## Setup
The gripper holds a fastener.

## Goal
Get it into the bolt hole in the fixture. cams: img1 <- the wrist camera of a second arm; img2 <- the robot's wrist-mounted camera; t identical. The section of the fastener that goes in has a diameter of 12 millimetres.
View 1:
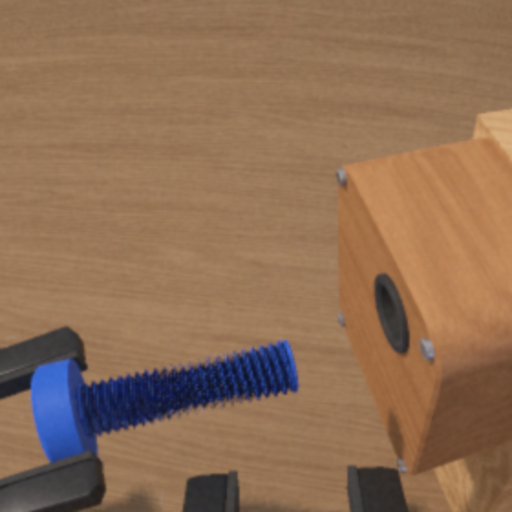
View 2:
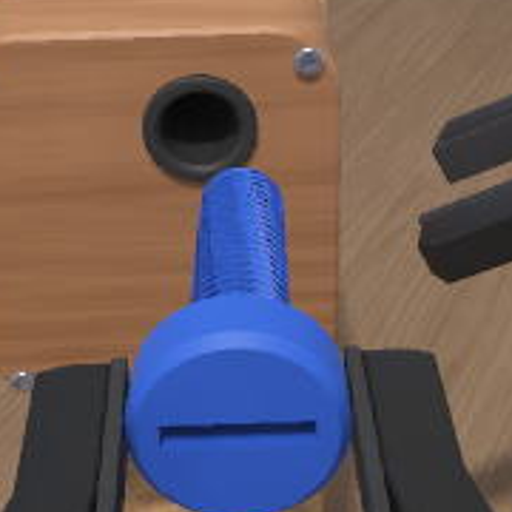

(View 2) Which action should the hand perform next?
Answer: Swing the fastener's rear end 4° away from the viewer, pivoting on its leading end. Move the fastener 6.0 mm to the left. Then push it straight in.
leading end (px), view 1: (291, 365)
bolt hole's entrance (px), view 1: (387, 314)
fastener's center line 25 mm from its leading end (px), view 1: (177, 390)
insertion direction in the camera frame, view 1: [0.95, -0.28, 0.14]
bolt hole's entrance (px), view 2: (200, 131)
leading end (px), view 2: (241, 203)
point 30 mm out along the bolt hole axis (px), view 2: (199, 227)
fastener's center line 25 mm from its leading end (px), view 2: (240, 291)
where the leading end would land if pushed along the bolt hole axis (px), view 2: (237, 129)
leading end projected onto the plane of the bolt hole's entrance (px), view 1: (397, 335)
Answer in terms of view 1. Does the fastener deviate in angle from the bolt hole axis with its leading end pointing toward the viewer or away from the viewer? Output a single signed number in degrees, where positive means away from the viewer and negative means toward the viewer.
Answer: 3
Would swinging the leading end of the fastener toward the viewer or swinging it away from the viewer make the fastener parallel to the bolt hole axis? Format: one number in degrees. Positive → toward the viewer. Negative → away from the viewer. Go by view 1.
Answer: 3
